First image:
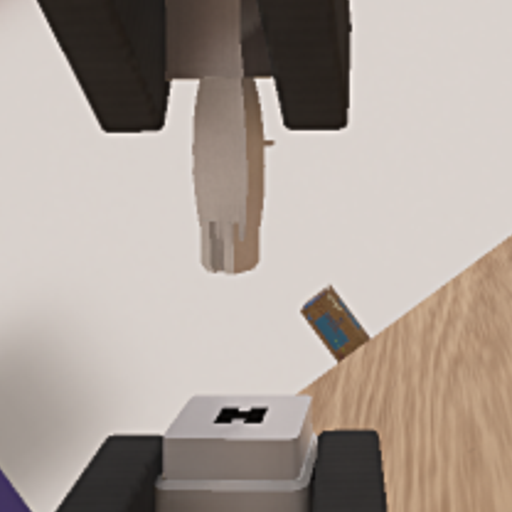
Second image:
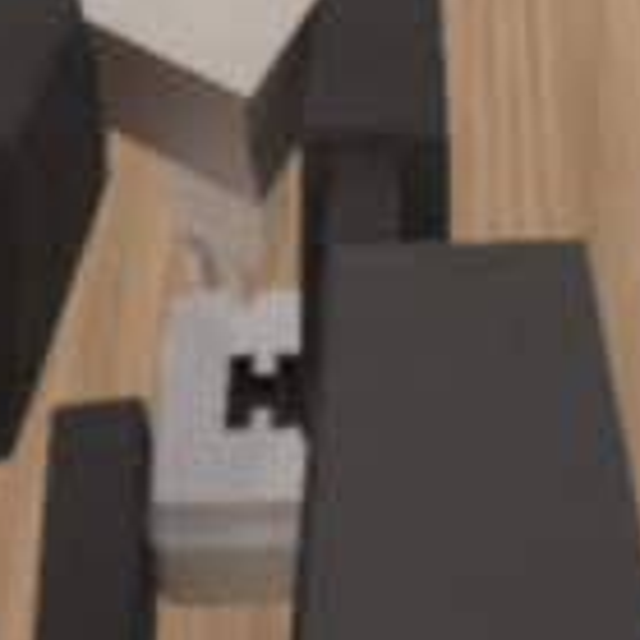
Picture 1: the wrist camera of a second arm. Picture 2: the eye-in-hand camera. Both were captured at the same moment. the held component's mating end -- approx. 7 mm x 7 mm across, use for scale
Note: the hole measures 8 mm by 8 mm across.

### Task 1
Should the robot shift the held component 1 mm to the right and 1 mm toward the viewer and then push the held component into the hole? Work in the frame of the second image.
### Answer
No. Twist the held component 29 degrees anticlockwise, as seen from its back end. Then make that move, and push it straight in.
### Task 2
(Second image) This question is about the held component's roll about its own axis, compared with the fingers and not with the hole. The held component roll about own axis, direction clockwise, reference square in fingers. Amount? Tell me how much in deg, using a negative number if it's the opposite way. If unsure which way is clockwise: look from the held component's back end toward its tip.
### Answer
29
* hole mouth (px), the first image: (241, 415)
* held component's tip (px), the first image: (230, 270)
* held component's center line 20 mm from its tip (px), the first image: (228, 151)
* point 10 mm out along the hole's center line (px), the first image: (240, 356)
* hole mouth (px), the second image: (262, 390)
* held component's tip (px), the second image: (236, 273)
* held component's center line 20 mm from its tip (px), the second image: (223, 165)
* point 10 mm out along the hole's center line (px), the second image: (258, 346)
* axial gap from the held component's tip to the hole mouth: 24 mm
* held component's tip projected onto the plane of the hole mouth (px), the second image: (249, 386)
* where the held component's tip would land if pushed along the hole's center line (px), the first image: (233, 414)
